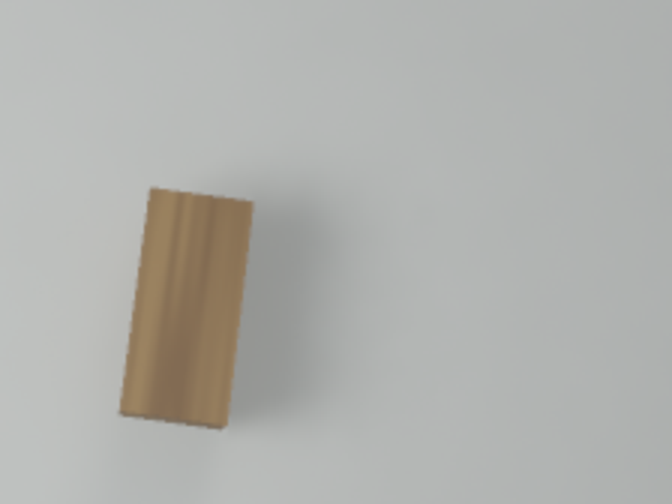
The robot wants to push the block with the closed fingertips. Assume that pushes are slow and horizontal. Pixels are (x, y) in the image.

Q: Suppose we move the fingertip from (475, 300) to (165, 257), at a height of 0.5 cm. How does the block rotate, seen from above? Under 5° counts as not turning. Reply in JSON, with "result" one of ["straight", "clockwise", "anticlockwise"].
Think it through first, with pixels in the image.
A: In the image, it goes mostly left.
The center of mass is at (185, 310).
The push's line passes above the center of mass.
Pushing left, above the center of mass, turns it counterclockwise.
Answer: {"result": "anticlockwise"}
